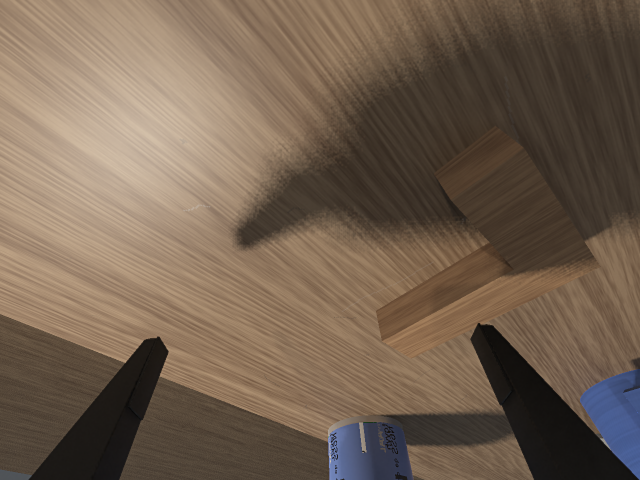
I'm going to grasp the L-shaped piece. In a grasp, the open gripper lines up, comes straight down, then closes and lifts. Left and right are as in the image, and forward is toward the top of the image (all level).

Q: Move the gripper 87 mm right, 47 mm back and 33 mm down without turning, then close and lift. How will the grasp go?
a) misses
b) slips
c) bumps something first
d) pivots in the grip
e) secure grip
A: b

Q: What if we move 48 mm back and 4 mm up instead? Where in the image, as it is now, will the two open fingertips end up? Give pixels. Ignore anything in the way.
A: (195, 414) and (443, 403)

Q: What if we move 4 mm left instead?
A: (152, 344) and (461, 331)

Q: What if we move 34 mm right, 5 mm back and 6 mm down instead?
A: (263, 335) and (549, 323)

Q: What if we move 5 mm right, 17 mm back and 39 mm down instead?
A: (213, 292) and (439, 283)
